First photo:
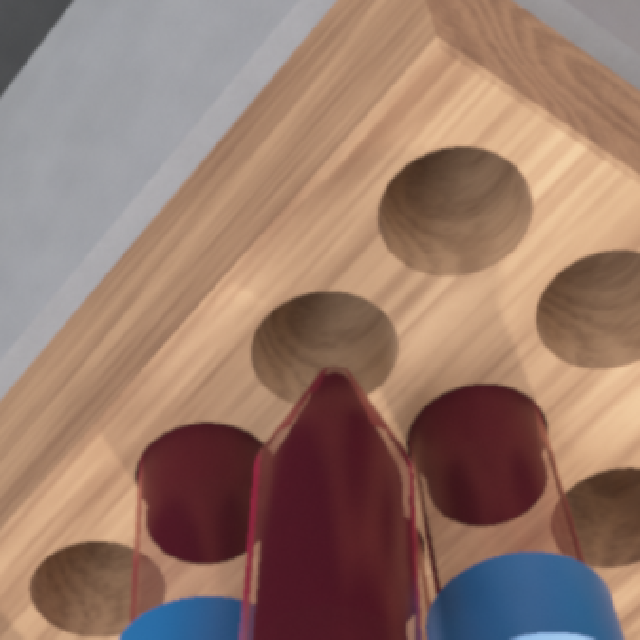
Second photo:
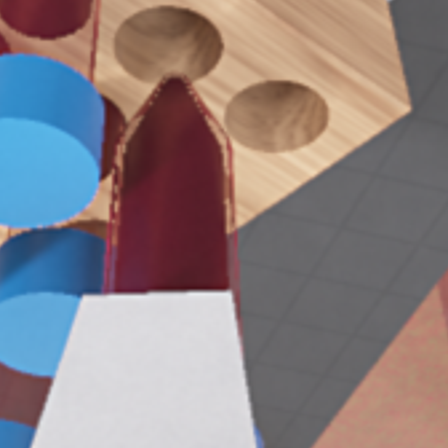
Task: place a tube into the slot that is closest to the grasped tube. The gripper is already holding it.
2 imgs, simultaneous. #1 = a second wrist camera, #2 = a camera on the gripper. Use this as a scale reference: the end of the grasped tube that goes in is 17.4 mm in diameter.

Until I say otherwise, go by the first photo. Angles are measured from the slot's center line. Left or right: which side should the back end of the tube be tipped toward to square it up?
Right
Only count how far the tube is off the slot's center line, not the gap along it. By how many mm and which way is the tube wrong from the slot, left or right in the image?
0.9 mm right
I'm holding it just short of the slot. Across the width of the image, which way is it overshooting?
To the right.
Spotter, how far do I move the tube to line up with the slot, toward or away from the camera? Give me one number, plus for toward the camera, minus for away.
-1.2 mm
